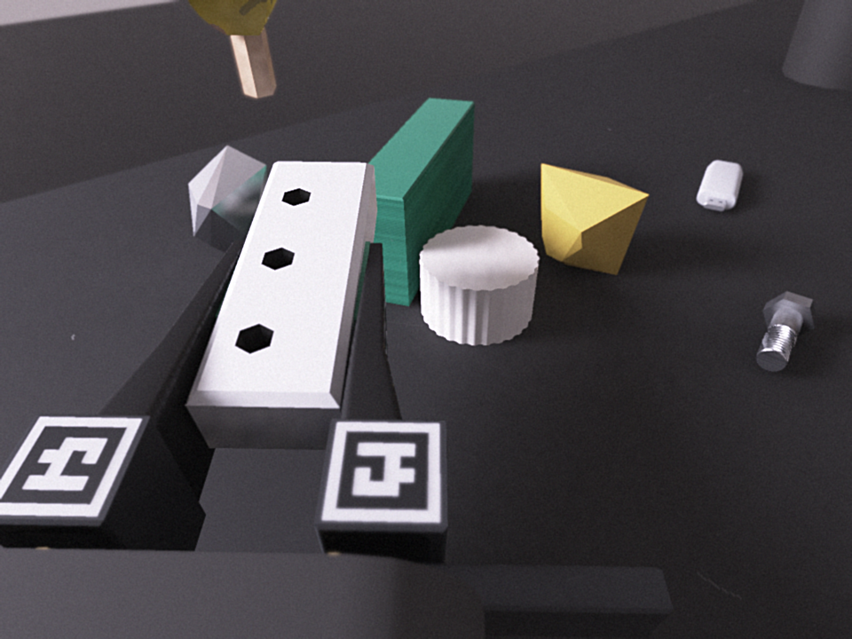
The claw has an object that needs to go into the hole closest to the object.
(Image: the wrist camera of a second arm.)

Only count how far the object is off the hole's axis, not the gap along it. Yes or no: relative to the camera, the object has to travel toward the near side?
No
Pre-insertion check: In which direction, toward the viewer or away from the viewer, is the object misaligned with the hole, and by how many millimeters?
Toward the viewer, 2 mm
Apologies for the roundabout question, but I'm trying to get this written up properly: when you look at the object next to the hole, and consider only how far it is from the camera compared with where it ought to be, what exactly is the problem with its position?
It's too close to the camera
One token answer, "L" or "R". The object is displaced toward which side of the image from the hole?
L
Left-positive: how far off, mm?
3 mm
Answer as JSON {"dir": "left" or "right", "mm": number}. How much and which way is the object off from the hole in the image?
{"dir": "left", "mm": 3}
